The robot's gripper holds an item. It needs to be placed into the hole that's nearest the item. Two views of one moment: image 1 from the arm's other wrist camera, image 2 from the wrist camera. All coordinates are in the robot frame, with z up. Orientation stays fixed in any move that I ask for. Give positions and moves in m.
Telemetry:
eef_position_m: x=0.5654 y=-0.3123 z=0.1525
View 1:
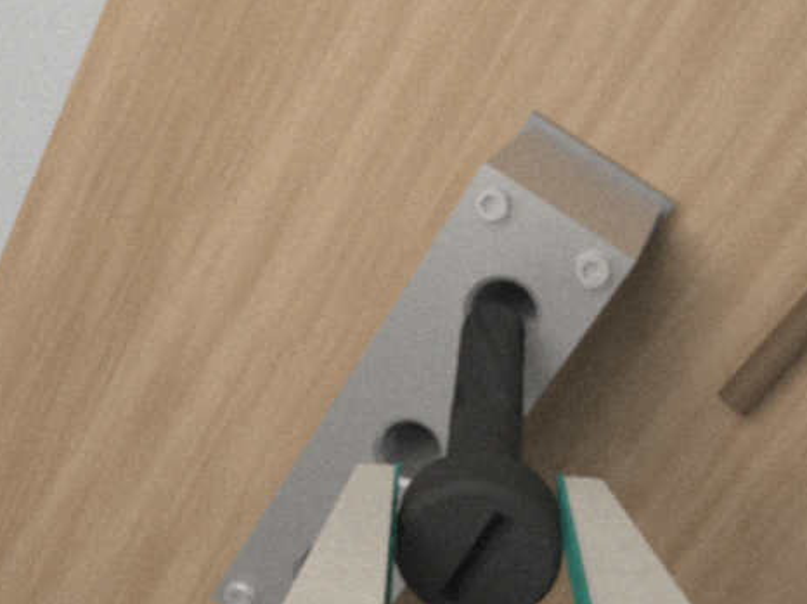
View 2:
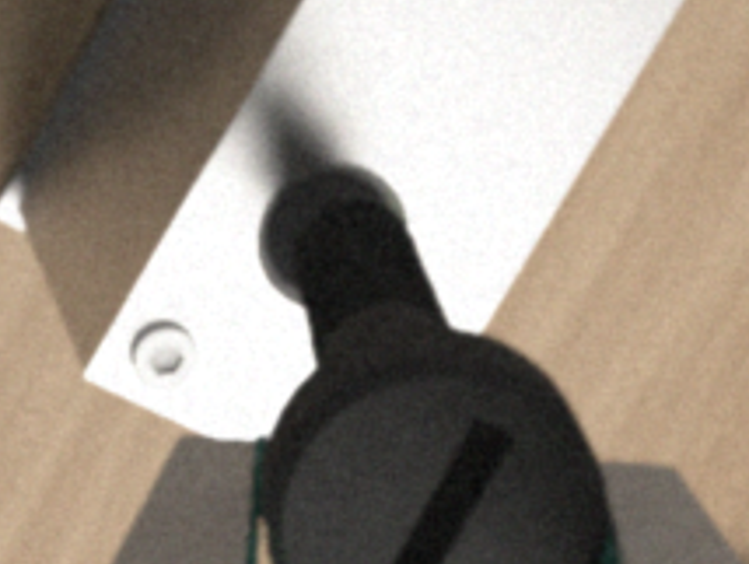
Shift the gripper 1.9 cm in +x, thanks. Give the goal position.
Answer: x=0.5844 y=-0.3123 z=0.1525
